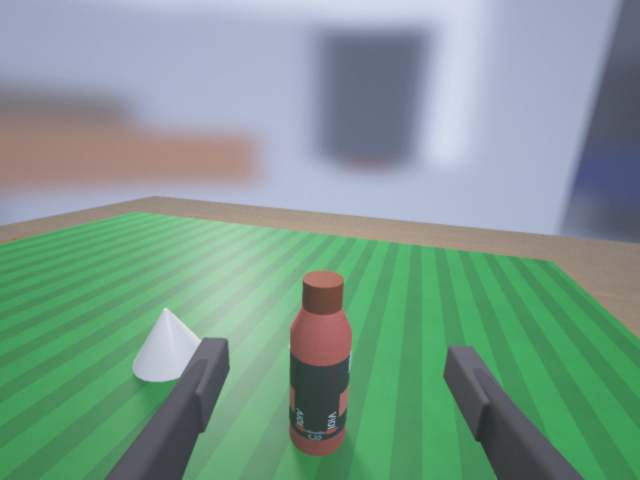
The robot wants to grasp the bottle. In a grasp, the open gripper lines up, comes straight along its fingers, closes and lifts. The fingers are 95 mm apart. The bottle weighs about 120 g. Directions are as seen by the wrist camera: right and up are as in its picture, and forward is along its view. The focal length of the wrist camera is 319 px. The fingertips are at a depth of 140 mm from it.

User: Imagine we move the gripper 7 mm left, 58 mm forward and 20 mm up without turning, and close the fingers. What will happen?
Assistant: The fingers miss it, and close on air.
